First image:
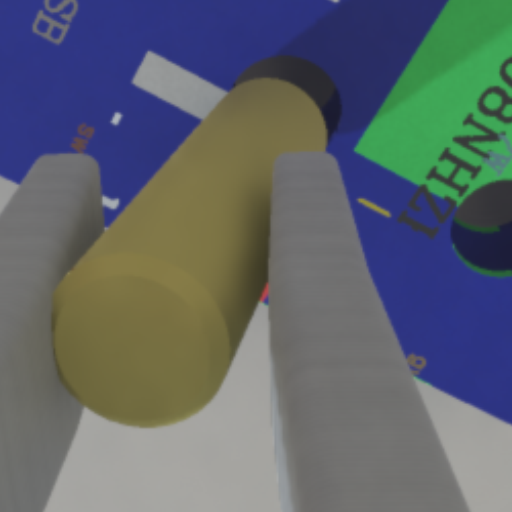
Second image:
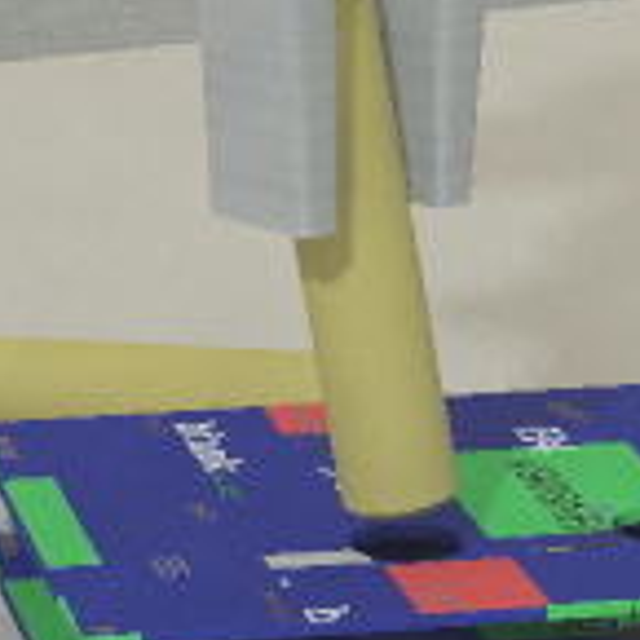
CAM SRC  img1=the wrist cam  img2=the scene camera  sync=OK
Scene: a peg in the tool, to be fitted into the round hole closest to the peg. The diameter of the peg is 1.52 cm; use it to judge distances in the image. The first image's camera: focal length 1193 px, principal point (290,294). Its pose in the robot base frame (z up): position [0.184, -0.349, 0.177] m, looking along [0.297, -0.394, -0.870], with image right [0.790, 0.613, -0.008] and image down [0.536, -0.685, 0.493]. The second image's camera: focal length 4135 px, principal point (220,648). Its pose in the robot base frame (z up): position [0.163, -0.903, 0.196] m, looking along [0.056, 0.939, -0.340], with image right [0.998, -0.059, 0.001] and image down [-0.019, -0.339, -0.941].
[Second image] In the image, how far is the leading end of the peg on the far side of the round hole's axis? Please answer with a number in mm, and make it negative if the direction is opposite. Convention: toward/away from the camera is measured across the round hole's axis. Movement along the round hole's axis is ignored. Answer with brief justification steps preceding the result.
The second image: tip at (402,503), round hole at (407,542)
The first image: tip at (269,134), round hole at (284,111)
Let g be the gap along the axis, d the offset away from the second image's camera, and s the offset to the right in the second image
s ≈ -0.7 mm
In the second image it looks 5.0 mm out along the axis: 0.95 g + 0.32 d = 5.0
In the first image it looks 3.0 mm out along the axis: 0.36 g - 0.7 d + 0.62 s = 3.0
Solving: g = 5.9 mm, d = -1.9 mm
Final answer: -1.9

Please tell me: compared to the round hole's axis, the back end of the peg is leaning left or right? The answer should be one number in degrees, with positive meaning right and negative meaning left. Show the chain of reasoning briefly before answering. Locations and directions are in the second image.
Tip at (402,503)
30 mm back along its center line: (362,281)
If it were straight, that would be at (406,277)
The difference has a component of 44.1 px left
At about 7.91 px/mm, that's 44.1 / 7.91 = 5.6 mm
Its back end leans asin(5.6 / 30) = 11° that way, so its tip points right
Final answer: -11
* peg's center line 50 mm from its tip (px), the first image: (181,272)
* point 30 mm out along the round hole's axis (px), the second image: (411,319)
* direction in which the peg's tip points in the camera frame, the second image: [0.19, 0.93, 0.33]
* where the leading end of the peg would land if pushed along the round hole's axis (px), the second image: (402,547)
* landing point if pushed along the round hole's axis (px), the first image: (270,117)
